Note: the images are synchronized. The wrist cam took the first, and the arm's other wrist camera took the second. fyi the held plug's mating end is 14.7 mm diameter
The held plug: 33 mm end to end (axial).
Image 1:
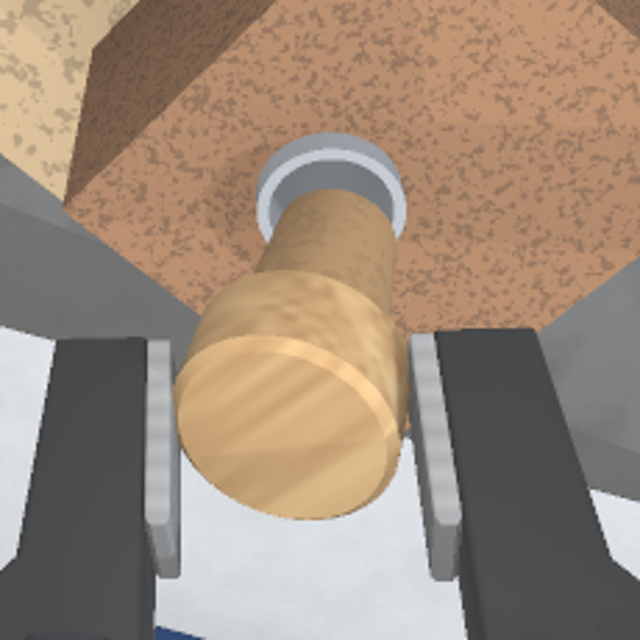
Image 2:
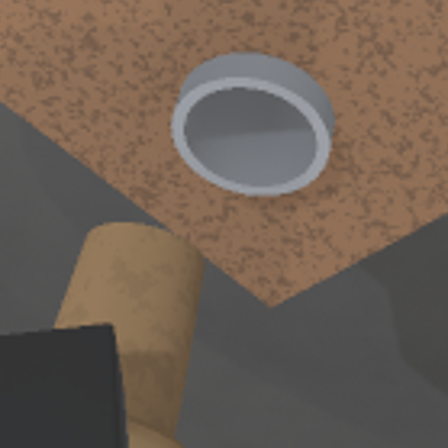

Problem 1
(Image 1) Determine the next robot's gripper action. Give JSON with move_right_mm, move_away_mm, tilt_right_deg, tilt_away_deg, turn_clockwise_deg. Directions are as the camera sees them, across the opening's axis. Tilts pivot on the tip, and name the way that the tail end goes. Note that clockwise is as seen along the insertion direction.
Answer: {"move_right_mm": -0.2, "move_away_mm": 8.0, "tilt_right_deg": 13, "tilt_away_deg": 2, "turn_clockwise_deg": 0}

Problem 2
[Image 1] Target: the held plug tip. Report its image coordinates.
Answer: (336, 239)

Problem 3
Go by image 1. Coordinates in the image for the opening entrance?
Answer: (331, 212)

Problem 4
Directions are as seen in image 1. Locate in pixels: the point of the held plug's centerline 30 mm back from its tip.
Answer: (285, 417)

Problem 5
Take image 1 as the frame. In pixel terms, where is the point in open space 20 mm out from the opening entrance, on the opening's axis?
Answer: (343, 311)

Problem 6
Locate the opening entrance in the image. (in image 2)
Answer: (250, 138)

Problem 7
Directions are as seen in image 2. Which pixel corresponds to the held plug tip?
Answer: (144, 254)

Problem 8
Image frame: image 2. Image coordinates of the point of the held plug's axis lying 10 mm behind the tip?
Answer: (122, 341)

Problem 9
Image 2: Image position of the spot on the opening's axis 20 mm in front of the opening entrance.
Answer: (215, 276)

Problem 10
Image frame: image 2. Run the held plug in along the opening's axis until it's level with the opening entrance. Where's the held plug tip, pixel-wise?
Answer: (180, 135)

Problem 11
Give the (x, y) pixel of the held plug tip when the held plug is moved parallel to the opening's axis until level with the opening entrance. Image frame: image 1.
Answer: (325, 156)
